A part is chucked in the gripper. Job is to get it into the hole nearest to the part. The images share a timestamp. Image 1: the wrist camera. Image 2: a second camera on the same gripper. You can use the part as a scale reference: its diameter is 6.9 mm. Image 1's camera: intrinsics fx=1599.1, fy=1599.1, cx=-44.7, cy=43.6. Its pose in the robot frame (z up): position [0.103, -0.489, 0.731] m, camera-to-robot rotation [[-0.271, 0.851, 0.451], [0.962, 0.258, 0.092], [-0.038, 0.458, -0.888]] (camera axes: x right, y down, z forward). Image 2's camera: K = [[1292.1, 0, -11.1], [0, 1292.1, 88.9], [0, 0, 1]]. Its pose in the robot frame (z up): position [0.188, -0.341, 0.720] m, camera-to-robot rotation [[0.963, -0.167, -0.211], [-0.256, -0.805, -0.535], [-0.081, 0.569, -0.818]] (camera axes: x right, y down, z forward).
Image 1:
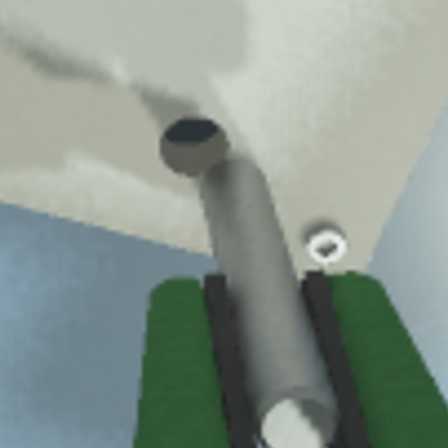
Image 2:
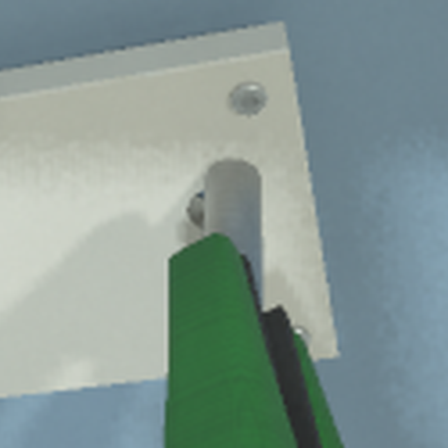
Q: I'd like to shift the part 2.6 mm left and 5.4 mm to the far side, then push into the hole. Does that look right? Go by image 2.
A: Not yet. Tilt the part's rear end 4° right, pivoting on its tip. Then make that move, and push it straight in.
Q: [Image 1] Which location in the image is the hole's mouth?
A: (194, 147)
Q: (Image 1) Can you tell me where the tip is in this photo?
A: (232, 186)
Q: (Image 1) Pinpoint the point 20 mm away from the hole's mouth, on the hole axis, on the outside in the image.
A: (215, 262)
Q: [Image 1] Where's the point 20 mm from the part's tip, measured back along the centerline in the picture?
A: (260, 289)
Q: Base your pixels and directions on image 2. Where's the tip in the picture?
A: (232, 176)
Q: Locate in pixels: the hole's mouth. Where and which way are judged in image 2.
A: (215, 209)
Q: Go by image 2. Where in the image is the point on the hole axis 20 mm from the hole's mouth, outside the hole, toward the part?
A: (226, 322)
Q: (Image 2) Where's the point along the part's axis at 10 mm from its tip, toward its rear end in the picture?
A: (232, 231)
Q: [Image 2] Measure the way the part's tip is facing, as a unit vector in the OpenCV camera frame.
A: [0.15, -0.59, 0.79]
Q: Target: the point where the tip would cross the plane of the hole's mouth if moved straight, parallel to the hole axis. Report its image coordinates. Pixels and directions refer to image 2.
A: (232, 175)
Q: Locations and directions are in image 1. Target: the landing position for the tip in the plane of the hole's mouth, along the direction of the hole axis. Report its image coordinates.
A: (232, 184)
